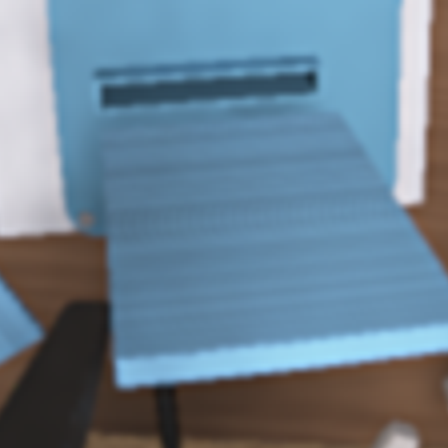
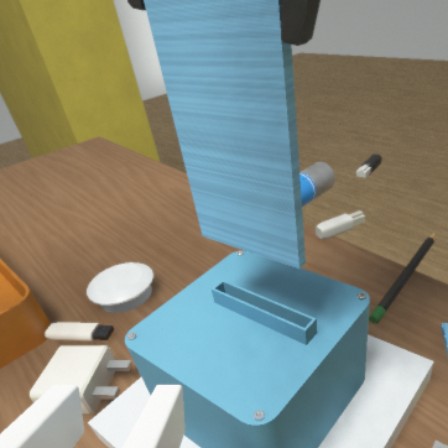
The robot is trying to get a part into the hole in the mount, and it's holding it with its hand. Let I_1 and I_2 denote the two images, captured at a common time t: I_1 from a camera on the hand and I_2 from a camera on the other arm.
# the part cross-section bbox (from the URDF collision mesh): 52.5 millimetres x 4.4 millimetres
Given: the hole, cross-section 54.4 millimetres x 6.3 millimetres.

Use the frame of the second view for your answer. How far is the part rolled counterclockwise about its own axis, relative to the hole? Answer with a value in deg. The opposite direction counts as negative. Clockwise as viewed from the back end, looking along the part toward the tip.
1
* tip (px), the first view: (221, 129)
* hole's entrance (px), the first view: (209, 89)
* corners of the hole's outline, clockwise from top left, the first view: (98, 85), (317, 70), (317, 94), (100, 109)
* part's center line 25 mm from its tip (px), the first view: (237, 173)
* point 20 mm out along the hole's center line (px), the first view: (219, 116)
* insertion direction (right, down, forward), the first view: [-0.16, -0.38, 0.91]
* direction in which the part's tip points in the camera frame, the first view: [-0.16, -0.38, 0.91]
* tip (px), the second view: (250, 249)
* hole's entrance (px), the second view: (260, 302)
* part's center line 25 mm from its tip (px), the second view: (241, 194)
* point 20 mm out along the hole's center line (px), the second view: (254, 268)
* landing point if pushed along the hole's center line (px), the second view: (259, 305)
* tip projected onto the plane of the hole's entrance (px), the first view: (206, 84)

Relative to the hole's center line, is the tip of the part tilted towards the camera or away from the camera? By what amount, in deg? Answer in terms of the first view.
0°
